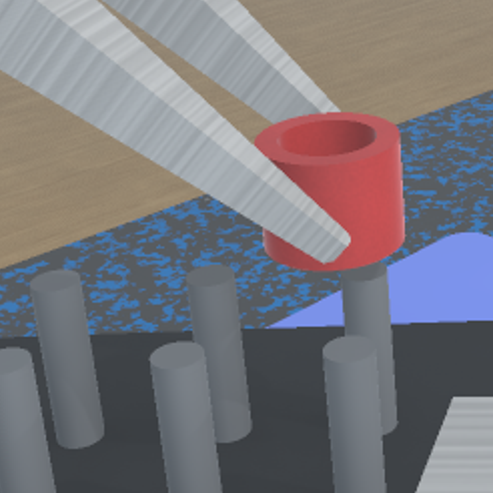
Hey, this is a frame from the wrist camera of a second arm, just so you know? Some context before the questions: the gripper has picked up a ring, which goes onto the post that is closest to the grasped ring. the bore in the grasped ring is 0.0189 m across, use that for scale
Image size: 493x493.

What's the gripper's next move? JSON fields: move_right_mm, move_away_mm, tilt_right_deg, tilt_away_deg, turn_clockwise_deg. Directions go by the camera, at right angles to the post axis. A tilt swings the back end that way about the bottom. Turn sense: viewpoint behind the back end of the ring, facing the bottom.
{"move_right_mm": 5.1, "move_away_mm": 0.5, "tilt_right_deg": 0, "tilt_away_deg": 0, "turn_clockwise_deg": 0}

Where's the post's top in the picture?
(363, 270)

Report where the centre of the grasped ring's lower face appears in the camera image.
(335, 239)

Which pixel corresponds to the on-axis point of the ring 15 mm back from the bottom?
(330, 170)

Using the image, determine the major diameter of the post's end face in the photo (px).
47

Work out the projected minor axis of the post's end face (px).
21

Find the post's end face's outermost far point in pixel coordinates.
(362, 259)

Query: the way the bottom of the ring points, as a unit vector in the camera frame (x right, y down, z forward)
[0.01, 0.93, 0.37]

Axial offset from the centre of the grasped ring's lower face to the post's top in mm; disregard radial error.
8 mm

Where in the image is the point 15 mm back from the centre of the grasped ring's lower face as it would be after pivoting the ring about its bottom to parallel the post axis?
(329, 170)

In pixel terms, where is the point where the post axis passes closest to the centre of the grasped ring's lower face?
(361, 236)

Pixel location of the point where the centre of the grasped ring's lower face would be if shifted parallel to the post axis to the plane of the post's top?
(338, 273)
